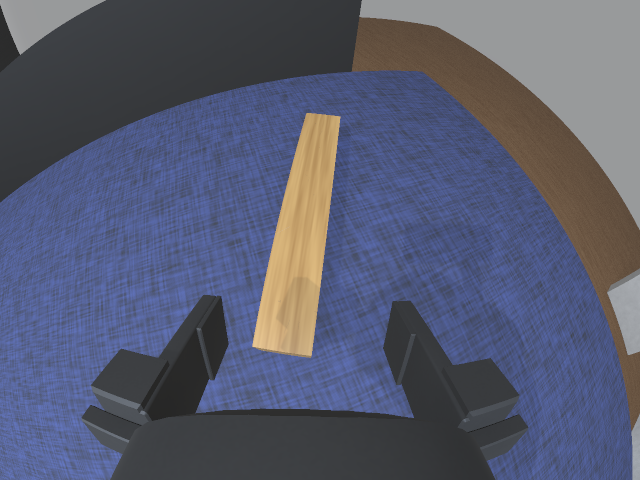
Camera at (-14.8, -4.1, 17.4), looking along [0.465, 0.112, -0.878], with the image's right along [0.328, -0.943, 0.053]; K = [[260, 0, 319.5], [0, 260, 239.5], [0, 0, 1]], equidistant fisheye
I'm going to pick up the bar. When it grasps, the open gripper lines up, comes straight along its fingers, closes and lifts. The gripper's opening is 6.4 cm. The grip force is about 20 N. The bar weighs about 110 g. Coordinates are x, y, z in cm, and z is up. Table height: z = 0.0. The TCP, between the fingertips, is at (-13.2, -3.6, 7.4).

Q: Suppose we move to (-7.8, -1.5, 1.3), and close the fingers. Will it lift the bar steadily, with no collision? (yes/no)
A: yes

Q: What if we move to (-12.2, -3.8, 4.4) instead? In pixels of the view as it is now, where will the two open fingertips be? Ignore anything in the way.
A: (254, 315) and (379, 318)

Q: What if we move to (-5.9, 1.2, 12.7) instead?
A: (190, 80) and (341, 75)

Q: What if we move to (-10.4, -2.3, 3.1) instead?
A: (247, 283) and (357, 286)

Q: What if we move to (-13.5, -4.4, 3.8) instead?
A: (257, 346) and (380, 347)

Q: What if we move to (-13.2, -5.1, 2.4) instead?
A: (275, 347) and (386, 347)

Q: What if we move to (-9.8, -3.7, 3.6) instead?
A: (271, 280) and (383, 282)

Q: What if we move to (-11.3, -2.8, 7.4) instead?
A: (229, 272) and (381, 276)
